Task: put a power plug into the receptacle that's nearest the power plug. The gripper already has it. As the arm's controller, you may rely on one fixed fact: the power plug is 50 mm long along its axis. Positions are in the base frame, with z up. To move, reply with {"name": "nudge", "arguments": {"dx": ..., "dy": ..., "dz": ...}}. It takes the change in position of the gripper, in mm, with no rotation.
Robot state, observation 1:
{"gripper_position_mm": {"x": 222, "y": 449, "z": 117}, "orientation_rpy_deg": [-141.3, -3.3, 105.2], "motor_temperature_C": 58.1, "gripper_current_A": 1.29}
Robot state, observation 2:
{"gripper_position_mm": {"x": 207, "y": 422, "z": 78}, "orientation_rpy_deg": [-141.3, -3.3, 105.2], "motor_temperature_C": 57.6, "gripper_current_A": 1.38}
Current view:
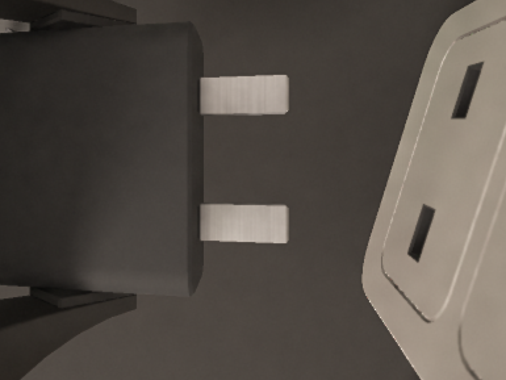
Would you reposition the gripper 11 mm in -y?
{"name": "nudge", "arguments": {"dx": 0, "dy": -11, "dz": 0}}
